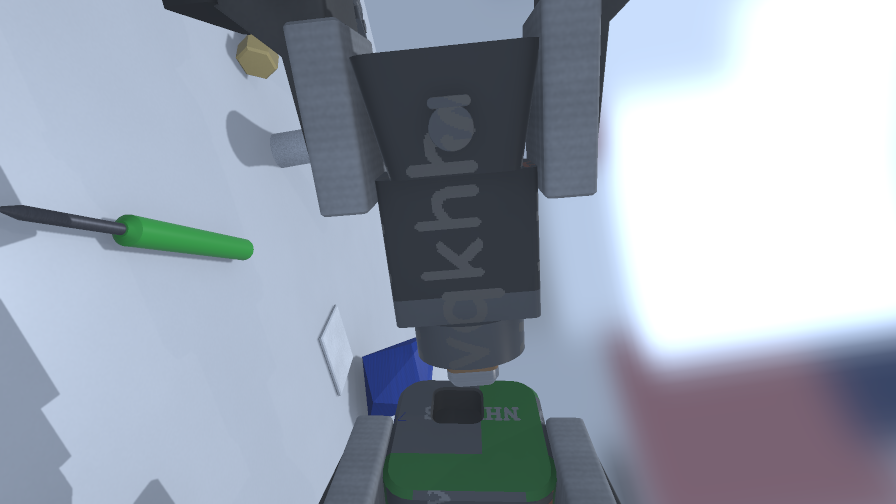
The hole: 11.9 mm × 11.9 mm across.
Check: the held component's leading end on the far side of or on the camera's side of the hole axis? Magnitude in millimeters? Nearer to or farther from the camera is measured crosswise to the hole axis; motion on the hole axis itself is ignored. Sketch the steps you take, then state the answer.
Leading end at (473, 373), hole at (457, 404)
Gap along the axis ≈ 11.5 mm
Pushed straight in, it lands at (473, 412)
Its miss has a component of 8.0 px towards the camera
Scale that way ≈ 2.87 px/mm
Offset = 8.0 / 2.87 = 2.8 mm
=> 2.8 mm to the camera's side

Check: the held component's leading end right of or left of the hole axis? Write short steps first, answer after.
Leading end at (473, 373), hole at (457, 404)
Gap along the axis ≈ 11.5 mm
Pushed straight in, it lands at (473, 412)
Its miss has a component of 15.9 px right
Scale that way ≈ 4.07 px/mm
Offset = 15.9 / 4.07 = 3.9 mm
=> Right

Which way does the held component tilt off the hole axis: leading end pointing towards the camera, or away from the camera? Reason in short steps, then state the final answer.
If it were straight, the held component would be seen about 53° from end-on
It's seen about 55° from end-on
Its rear end leans 55 - 53 = 2° away from the camera, so its leading end points towards the camera
=> Towards

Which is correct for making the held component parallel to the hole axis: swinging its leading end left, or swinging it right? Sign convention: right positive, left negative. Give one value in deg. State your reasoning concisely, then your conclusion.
Leading end at (473, 373)
50 mm back along its center line: (454, 153)
If it were straight, that would be at (473, 153)
The difference has a component of 19.4 px left
At about 5.24 px/mm, that's 19.4 / 5.24 = 3.7 mm
Its rear end leans asin(3.7 / 50) = 4° that way, so its leading end points right
=> -4

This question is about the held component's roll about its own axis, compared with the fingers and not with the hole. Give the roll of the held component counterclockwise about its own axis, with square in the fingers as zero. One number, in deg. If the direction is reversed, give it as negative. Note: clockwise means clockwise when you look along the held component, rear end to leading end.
1
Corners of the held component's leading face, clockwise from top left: (453, 362), (492, 360), (495, 384), (452, 387)
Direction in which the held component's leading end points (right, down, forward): [0.09, 0.94, 0.33]
